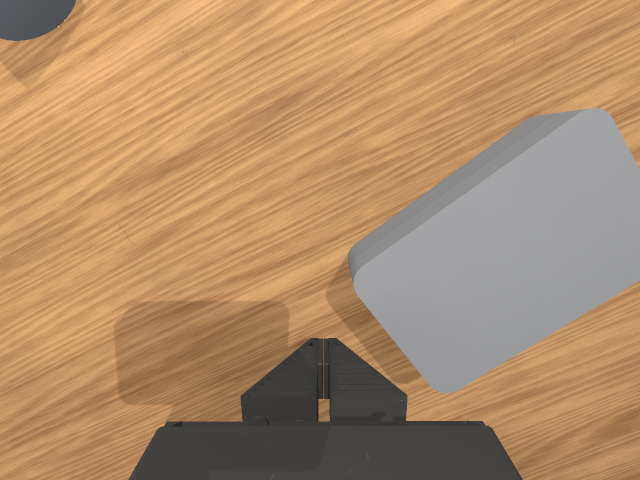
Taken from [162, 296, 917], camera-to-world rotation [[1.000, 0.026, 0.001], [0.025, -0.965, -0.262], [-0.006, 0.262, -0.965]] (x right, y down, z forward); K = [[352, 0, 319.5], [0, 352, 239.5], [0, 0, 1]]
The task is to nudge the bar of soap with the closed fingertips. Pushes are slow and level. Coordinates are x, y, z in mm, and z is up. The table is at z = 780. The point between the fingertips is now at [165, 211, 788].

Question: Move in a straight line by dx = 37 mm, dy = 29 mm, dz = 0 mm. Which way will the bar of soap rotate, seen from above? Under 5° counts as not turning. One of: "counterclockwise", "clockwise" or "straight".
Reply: straight

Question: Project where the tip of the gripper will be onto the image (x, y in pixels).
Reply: [419, 292]

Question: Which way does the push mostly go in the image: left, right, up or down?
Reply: right
